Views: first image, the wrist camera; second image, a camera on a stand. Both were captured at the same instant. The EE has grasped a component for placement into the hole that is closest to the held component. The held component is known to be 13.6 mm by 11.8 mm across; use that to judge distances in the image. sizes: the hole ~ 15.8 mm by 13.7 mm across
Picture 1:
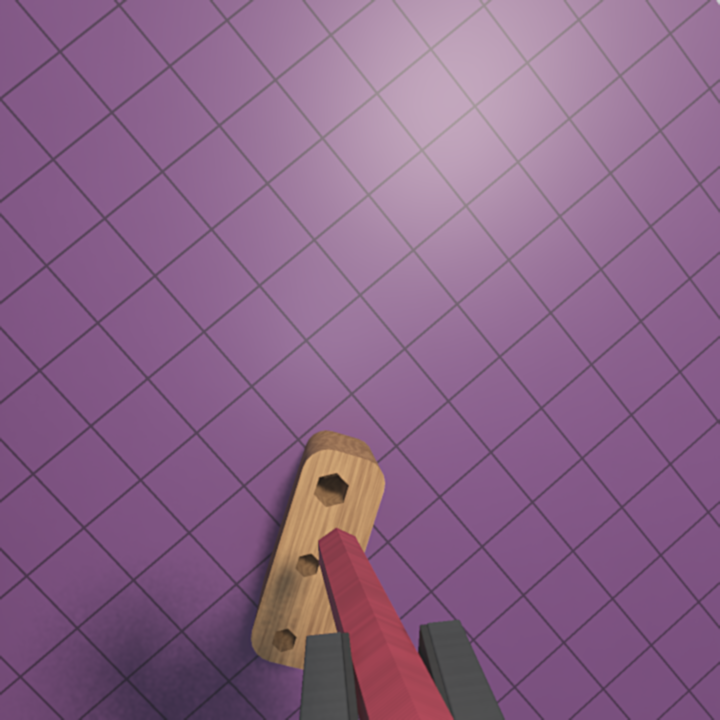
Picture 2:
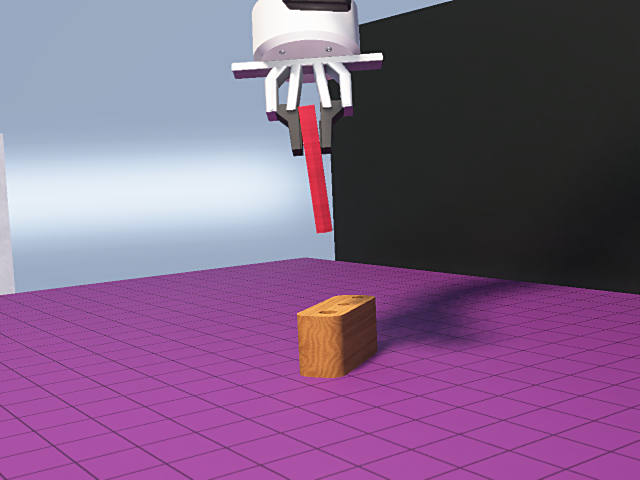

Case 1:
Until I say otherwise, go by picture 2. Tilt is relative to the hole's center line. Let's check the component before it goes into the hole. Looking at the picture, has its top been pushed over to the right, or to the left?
Left
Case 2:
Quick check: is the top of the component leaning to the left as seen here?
Yes.
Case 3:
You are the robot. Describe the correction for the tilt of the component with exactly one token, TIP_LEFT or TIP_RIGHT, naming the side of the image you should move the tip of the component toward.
TIP_LEFT
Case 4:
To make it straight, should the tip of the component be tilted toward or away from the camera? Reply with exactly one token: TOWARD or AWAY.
TOWARD
